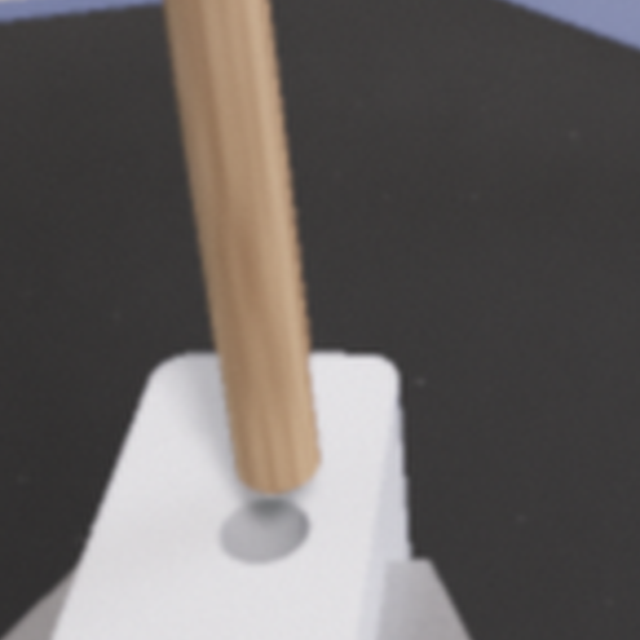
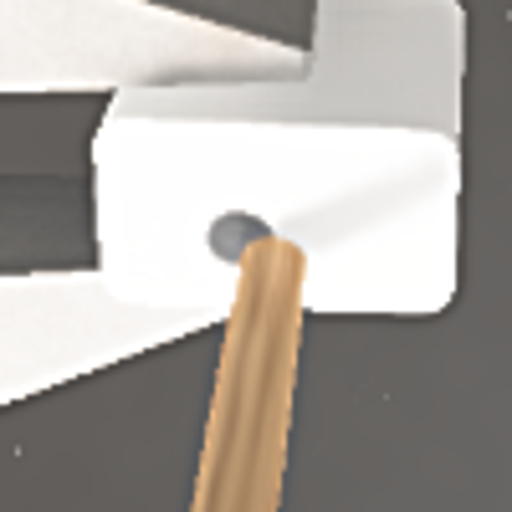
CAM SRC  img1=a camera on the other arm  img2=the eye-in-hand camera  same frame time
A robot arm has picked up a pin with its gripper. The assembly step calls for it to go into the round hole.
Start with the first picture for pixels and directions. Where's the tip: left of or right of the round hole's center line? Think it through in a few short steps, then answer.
Tip at [279, 470], round hole at [264, 531]
Gap along the axis ≈ 2.6 mm
Pushed straight in, it lands at [282, 496]
Its miss has a component of 22.4 px right
Scale that way ≈ 13.41 px/mm
Offset = 22.4 / 13.41 = 1.7 mm
Answer: right

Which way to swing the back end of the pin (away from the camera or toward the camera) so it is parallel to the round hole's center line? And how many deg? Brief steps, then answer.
If it were straight, the pin would be seen about 48° from end-on
It's seen about 50° from end-on
Its back end leans 50 - 48 = 2° away from the camera, so its tip points toward the camera
Answer: toward, 2 degrees

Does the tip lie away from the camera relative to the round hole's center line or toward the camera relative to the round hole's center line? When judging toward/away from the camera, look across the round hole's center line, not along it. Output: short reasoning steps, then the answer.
The first picture: tip at [279, 470], round hole at [264, 531]
The second picture: tip at [274, 261], round hole at [239, 239]
Let g be the gap along the axis, d the offset away from the first picture's camera, and s the offset to the right in the first picture
s ≈ 1.7 mm
In the first picture it looks 4.2 mm out along the axis: 0.72 g + 0.69 d - 0.01 s = 4.2
In the second picture it looks 1.4 mm out along the axis: 0.56 g - 0.37 d + 0.74 s = 1.4
Solving: g = 2.5 mm, d = 3.5 mm
Answer: away
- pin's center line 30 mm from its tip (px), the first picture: [232, 123]
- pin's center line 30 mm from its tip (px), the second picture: [243, 459]
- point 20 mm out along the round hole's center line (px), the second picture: [209, 363]
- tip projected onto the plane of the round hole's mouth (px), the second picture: [277, 246]

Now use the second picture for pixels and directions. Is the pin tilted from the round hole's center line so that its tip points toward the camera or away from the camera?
away
